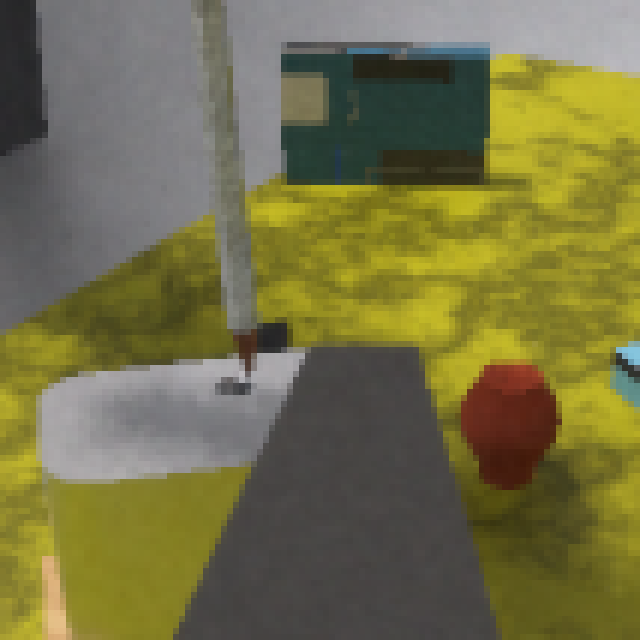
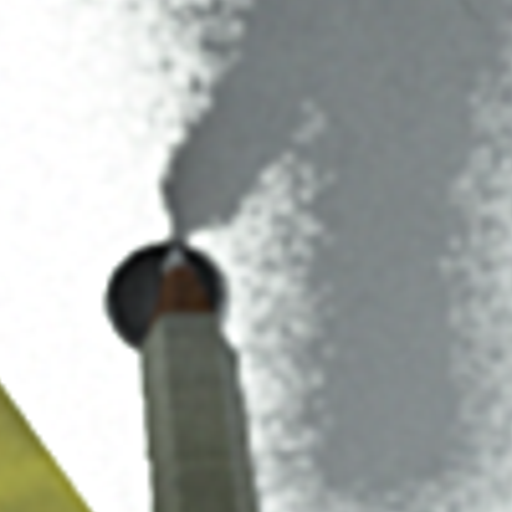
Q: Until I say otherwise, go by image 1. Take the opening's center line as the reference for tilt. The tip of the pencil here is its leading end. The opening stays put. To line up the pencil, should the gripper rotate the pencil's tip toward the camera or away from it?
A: Rotate the tip 2° away from the camera.
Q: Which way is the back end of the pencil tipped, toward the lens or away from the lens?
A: Away from the lens
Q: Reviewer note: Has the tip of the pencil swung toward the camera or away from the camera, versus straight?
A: The tip has swung 2° toward the camera.
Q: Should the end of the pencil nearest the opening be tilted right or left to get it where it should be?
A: left
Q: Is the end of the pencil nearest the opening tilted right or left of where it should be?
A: right
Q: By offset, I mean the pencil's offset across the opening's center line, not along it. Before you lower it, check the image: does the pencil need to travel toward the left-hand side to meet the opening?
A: Yes
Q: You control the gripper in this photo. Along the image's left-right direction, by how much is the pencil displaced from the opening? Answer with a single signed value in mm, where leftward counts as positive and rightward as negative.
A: -4 mm
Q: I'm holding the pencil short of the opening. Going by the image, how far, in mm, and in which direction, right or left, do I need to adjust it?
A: 4 mm, left
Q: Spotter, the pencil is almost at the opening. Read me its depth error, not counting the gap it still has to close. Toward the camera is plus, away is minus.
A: +2 mm
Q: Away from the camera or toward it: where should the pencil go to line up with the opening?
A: Away from it
